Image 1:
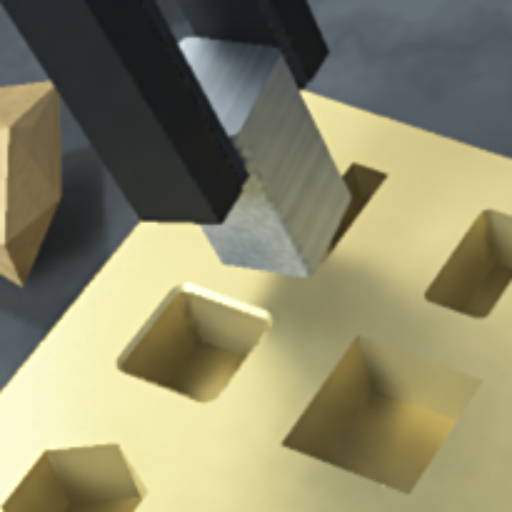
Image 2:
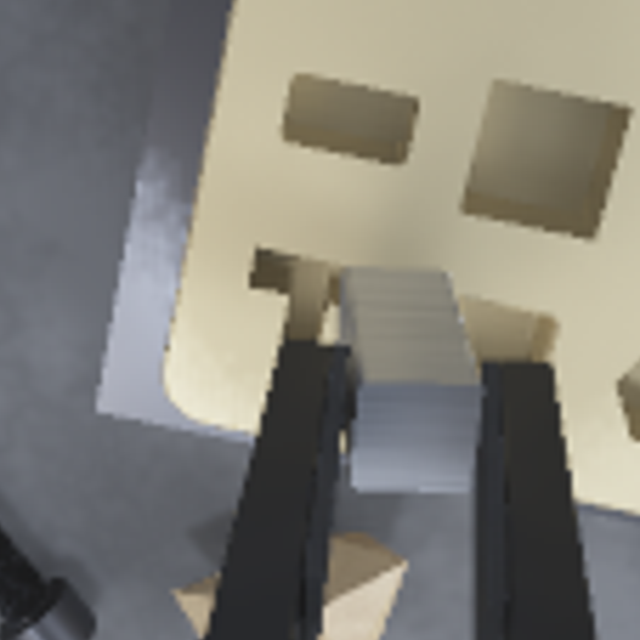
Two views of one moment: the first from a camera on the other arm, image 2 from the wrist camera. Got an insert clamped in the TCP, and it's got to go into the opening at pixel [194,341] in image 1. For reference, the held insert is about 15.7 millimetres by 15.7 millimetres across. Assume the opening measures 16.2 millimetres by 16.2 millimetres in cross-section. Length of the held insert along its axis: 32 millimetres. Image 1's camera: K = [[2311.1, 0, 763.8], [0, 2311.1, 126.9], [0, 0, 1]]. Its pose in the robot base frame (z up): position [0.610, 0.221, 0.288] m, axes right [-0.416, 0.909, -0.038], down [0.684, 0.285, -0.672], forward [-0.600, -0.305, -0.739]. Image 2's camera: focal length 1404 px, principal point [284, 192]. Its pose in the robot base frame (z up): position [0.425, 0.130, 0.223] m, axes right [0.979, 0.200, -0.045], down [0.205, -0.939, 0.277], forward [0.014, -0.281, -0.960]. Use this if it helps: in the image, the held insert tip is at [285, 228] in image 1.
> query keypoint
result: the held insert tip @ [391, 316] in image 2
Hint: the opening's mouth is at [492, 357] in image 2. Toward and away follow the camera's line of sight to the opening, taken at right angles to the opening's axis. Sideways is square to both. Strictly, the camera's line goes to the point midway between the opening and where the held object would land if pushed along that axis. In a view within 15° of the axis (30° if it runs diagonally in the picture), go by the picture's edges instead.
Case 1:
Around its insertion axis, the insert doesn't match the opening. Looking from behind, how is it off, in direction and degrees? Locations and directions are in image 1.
Counter-clockwise by 8°
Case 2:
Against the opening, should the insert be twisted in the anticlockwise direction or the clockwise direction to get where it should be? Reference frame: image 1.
clockwise
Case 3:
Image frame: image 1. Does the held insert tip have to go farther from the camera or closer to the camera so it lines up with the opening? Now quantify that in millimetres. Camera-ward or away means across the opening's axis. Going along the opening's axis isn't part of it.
Closer, 7 mm
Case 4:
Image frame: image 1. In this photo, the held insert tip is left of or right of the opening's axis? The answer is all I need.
Right
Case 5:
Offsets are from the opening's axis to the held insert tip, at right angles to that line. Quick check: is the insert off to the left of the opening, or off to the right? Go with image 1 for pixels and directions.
It's off to the right.
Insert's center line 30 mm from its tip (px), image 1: [215, 96]
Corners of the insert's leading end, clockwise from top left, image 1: [260, 179], [354, 192], [312, 278], [216, 263]
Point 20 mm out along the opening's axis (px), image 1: [163, 254]
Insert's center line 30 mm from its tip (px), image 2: [414, 427]
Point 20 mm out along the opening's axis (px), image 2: [506, 412]
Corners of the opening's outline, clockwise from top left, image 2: [453, 298], [557, 319], [530, 414], [428, 393]
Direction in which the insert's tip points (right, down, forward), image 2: [-0.03, -0.38, 0.92]
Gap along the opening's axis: 9 mm
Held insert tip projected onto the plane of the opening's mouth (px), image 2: [389, 294]
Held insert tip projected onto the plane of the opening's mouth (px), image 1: [297, 267]
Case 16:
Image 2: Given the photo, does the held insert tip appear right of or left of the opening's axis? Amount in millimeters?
Left, 14 mm
